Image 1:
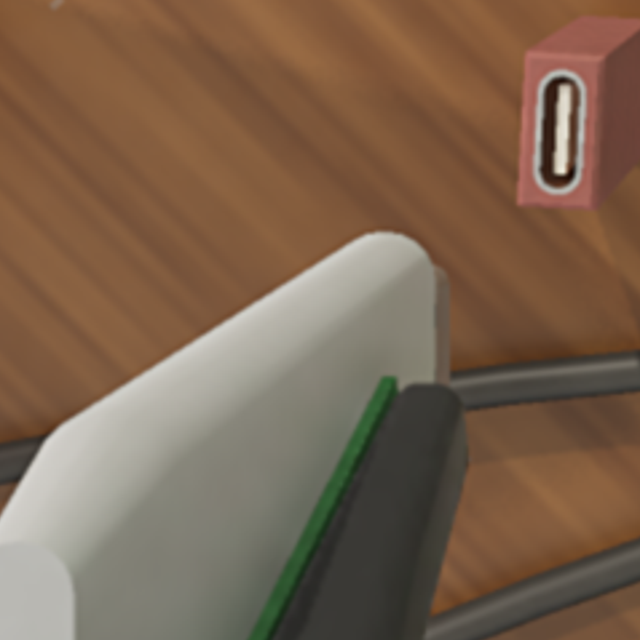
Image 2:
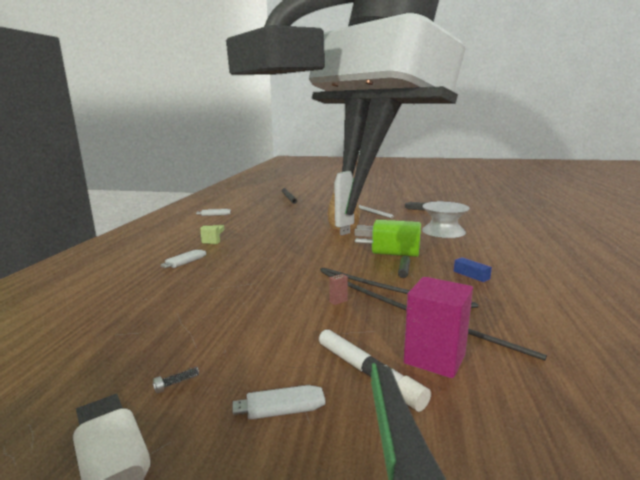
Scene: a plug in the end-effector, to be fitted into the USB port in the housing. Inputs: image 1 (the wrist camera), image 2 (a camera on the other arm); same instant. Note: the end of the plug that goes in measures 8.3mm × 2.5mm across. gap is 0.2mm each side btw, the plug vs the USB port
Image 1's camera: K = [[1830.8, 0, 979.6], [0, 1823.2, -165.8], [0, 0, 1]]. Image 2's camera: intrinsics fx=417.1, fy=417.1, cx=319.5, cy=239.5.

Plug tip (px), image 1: [429, 334]
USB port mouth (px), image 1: [560, 132]
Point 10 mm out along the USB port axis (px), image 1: [527, 161]
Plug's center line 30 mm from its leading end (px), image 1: [199, 535]
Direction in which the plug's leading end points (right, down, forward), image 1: [0.02, 0.00, 1.00]
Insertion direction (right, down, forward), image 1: [0.00, -0.04, 1.00]
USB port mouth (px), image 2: [338, 276]
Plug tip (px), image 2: [344, 233]
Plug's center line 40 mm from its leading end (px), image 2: [344, 178]
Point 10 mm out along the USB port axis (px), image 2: [338, 264]
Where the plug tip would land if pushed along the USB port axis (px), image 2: [344, 275]
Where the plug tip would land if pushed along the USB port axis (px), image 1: [557, 202]
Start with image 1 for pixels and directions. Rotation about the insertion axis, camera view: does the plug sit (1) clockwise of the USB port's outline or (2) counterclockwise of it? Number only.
2
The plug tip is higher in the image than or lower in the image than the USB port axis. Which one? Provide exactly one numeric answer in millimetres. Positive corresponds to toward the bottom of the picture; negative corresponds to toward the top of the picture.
5.3
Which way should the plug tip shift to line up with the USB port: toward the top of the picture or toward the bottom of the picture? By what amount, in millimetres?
Up, 5.3 mm
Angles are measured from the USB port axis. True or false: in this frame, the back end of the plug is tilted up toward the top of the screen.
True
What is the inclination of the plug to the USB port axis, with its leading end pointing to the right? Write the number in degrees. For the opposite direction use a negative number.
1
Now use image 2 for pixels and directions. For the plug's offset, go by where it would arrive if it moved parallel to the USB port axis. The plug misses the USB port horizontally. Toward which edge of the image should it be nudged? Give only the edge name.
left
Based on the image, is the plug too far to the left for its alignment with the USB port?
No
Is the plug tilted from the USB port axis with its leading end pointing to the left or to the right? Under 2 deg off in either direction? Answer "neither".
neither
